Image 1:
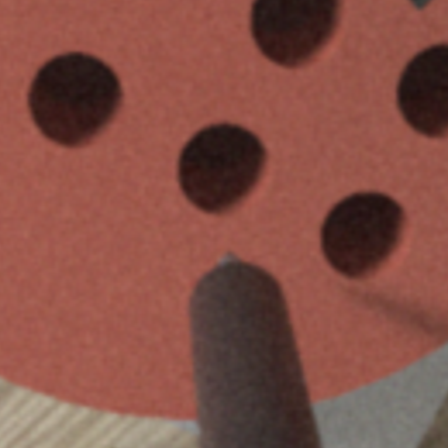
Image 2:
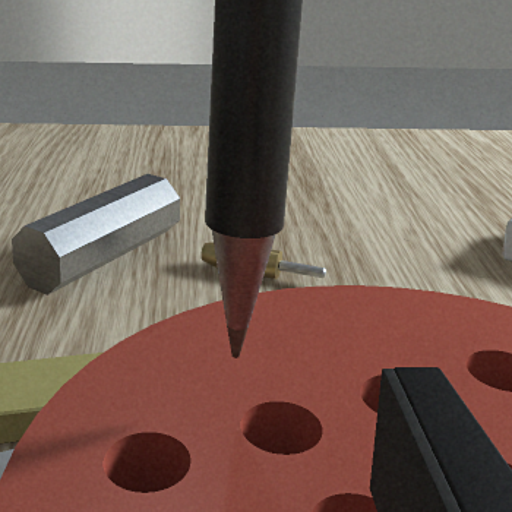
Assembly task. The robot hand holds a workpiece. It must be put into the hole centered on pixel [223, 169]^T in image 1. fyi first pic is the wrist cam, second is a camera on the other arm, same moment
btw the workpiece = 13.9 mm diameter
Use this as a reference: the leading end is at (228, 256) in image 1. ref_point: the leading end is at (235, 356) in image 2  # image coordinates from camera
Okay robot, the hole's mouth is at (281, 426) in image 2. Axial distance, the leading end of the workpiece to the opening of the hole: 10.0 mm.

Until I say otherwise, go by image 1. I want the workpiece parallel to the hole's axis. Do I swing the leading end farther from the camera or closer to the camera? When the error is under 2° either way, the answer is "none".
none
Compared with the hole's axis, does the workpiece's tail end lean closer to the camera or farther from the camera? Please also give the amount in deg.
1° closer
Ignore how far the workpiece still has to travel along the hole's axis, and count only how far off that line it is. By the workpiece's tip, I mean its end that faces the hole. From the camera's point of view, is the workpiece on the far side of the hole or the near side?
The far side
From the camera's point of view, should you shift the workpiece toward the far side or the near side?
The near side
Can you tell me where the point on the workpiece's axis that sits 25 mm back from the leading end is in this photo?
(236, 304)
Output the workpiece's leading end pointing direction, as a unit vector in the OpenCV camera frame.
[-0.01, -0.41, 0.91]
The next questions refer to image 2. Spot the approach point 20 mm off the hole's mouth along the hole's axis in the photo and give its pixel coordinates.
(287, 330)
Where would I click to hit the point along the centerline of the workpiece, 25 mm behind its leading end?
(243, 232)
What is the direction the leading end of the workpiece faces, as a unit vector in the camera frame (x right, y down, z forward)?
[-0.04, 0.95, 0.32]
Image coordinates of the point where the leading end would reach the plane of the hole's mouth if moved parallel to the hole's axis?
(234, 401)
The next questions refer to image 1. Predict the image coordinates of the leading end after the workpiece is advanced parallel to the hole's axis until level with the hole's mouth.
(224, 238)
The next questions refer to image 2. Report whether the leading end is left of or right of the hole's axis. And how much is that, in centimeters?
0.90 cm left
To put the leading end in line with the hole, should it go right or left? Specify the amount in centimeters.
0.90 cm right
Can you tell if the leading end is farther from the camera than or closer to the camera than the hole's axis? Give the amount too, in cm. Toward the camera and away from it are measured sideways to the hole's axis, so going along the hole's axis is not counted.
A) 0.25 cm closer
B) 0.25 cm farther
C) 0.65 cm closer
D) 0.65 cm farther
D
